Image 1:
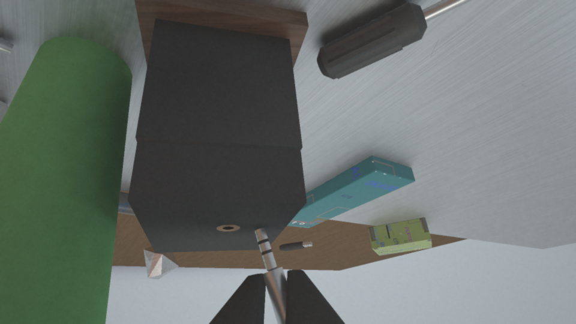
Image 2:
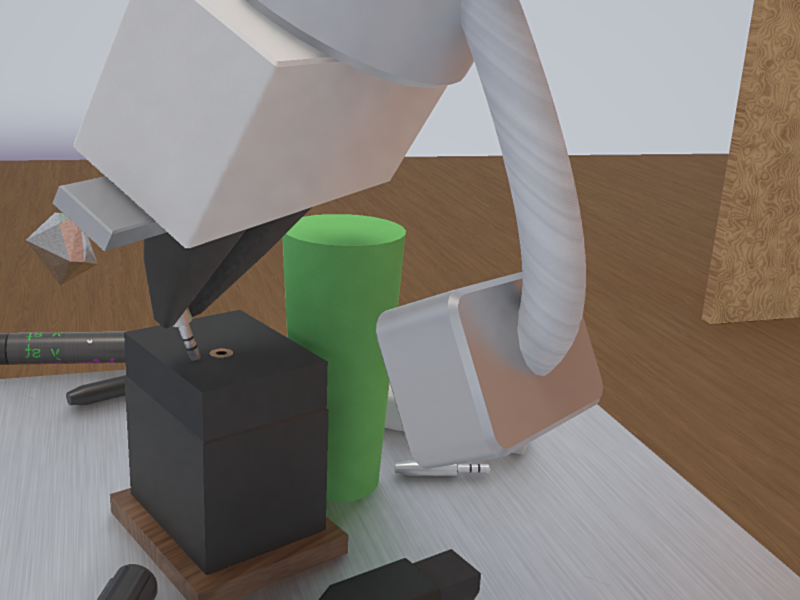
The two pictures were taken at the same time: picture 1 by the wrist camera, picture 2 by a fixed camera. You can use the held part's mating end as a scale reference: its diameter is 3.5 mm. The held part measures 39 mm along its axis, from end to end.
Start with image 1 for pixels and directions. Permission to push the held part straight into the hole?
Not yet. Swing the held part's back end 15.5° to the left and 6.6° nearer to the camera, pivoting on its tip. Move the held part 10.0 mm to the left. Then push it straight in.
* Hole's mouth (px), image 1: (228, 228)
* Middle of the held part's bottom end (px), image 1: (259, 227)
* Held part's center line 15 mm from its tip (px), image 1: (273, 273)
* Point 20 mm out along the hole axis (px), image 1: (227, 294)
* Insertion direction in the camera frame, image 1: [-0.08, -0.89, 0.46]
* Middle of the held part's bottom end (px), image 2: (196, 359)
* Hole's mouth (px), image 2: (221, 353)
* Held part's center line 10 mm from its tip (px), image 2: (186, 332)
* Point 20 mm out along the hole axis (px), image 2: (220, 295)
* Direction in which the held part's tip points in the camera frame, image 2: [0.22, 0.88, 0.42]
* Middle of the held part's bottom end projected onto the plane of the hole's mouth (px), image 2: (196, 360)
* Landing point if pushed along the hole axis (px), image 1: (259, 226)

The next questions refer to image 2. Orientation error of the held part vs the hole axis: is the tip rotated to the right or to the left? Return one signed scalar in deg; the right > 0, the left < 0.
+16.4

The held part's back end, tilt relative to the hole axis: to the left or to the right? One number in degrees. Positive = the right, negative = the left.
-16.4
